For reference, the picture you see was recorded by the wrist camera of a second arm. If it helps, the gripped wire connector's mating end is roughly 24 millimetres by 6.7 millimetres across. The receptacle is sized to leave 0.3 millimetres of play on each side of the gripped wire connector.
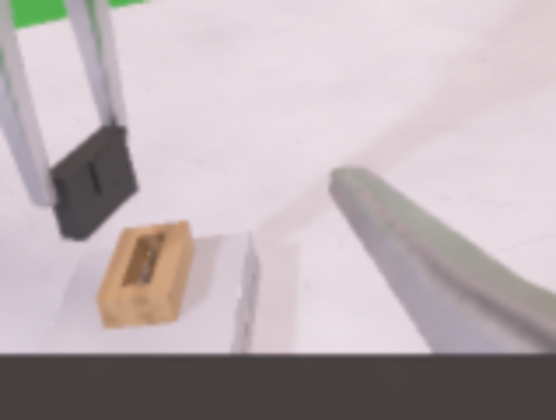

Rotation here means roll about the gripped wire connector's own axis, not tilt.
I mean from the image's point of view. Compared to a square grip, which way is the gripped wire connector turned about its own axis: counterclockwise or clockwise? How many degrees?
0°
